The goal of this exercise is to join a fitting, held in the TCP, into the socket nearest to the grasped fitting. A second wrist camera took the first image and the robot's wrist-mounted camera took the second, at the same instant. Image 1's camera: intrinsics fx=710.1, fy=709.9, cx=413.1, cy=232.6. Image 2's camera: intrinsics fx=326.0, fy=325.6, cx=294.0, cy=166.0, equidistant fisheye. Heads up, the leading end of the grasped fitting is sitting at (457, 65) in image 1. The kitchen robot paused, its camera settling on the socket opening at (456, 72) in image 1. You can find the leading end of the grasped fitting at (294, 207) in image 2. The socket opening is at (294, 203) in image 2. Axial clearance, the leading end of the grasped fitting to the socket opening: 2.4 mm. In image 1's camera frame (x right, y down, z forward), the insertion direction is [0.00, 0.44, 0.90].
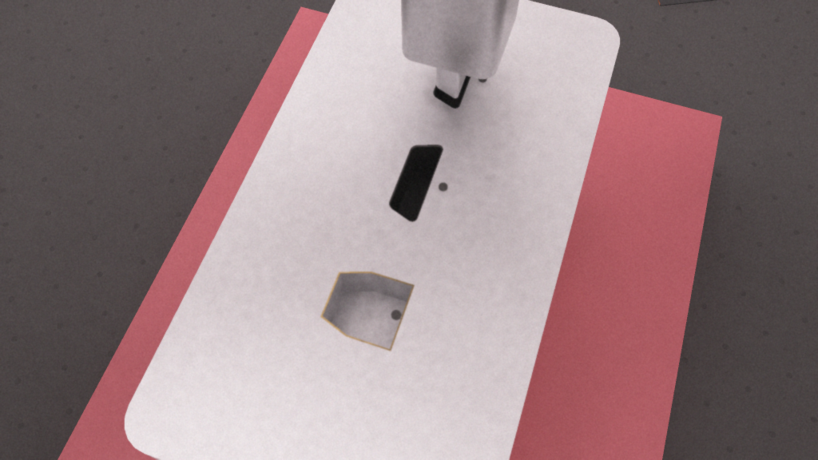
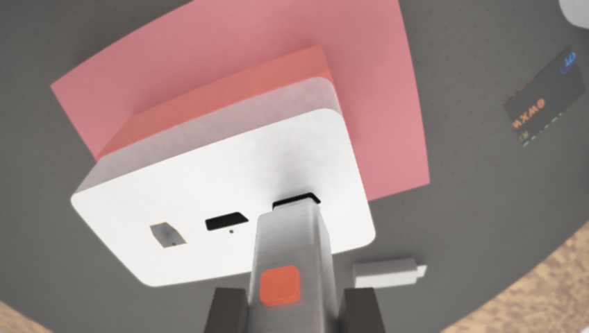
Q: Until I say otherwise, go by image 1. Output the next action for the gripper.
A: It's lined up and straight, so guide it straight in.
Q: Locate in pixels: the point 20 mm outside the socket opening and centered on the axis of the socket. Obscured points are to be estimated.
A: (462, 10)
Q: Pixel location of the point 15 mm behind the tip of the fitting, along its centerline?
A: (461, 19)
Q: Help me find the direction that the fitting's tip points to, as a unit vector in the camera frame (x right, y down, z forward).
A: [0.00, 0.44, 0.90]
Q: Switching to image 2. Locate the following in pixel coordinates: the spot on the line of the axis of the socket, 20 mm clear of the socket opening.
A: (294, 241)
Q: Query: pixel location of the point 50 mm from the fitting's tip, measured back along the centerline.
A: (294, 326)
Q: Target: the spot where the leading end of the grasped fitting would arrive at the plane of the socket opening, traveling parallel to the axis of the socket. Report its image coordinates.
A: (294, 203)
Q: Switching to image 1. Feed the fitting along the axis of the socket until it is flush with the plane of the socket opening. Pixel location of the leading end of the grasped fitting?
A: (456, 72)
